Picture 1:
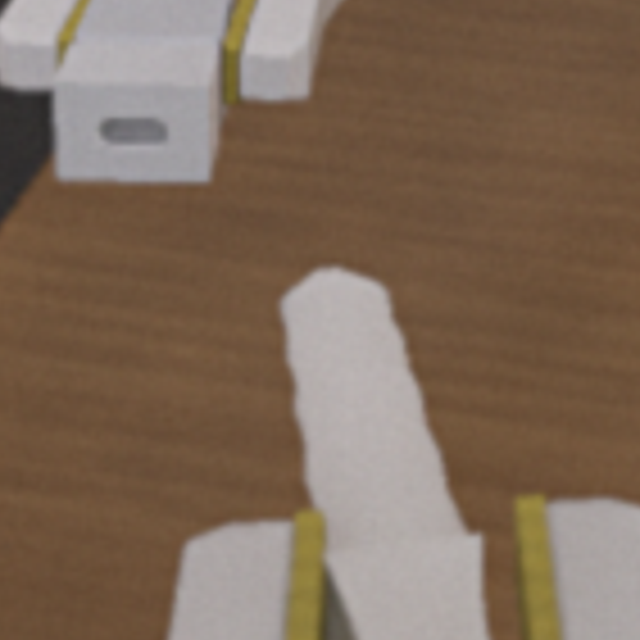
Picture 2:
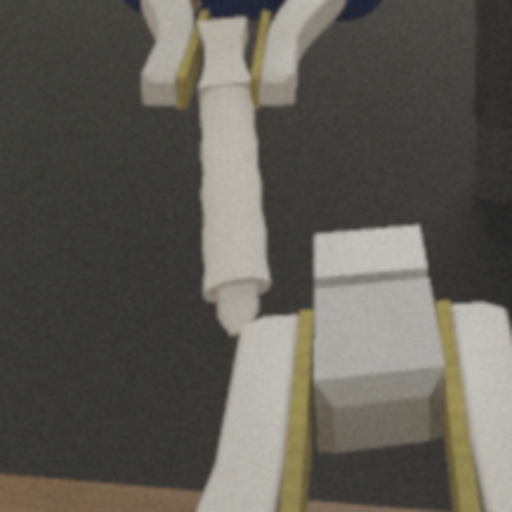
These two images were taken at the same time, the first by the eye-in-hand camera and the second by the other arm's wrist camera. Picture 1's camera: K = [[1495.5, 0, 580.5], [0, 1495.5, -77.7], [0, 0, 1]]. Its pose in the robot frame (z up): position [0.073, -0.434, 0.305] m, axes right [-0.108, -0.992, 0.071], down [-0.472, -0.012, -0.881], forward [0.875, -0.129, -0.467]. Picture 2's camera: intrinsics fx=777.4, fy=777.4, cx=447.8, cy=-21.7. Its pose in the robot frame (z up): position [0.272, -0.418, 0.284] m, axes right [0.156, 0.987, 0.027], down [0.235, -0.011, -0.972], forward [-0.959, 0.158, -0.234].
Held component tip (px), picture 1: [328, 273]
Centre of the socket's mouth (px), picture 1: [133, 133]
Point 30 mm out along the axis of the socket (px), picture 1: [63, 349]
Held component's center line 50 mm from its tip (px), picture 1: [405, 599]
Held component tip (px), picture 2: [239, 333]
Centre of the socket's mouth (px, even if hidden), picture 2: [368, 261]
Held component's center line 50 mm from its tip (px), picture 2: [226, 90]
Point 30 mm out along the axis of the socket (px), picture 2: [358, 137]
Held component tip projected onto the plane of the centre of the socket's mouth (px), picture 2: [237, 350]
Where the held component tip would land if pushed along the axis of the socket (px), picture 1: [329, 254]

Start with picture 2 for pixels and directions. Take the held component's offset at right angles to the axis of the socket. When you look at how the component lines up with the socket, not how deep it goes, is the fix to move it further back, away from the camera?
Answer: No

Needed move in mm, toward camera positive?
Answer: 13.6 mm

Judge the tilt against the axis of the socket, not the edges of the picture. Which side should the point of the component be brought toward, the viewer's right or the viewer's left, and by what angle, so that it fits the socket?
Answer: The viewer's left, 7.9°

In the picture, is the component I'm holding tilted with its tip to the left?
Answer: No

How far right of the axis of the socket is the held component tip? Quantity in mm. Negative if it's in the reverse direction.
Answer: -16.4

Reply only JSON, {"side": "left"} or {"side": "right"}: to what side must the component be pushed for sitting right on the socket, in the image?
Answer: {"side": "right"}

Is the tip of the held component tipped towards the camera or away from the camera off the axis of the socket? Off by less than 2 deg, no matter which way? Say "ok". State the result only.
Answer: Away

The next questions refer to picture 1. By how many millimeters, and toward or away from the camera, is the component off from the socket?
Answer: 9.7 mm away from the camera.
